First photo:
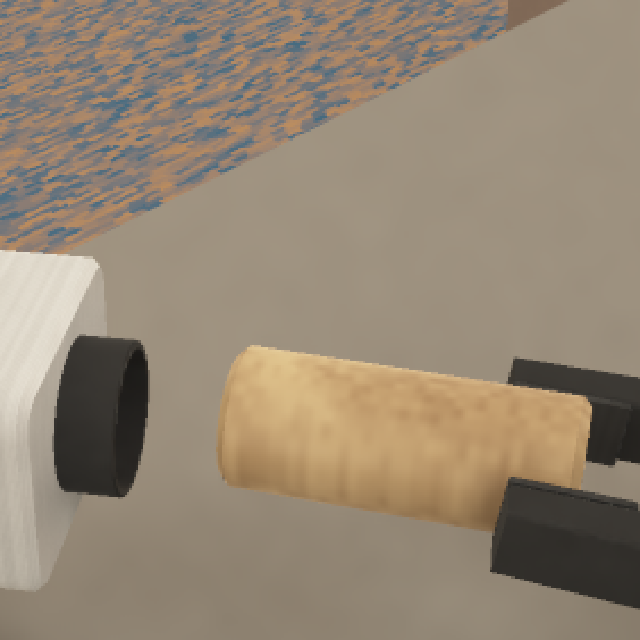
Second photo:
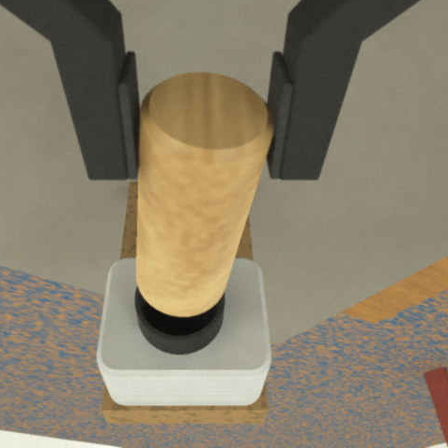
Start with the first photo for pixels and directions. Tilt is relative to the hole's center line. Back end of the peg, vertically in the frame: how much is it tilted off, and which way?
4°, down
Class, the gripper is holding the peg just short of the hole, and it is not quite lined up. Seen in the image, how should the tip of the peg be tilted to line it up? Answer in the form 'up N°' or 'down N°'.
down 4°
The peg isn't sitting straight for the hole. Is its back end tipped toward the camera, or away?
Toward
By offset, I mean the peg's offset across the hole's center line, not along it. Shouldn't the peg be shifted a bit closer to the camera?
No
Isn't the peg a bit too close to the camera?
Yes
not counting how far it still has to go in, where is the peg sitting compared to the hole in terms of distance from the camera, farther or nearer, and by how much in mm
nearer, 3 mm
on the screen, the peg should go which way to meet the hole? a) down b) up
a
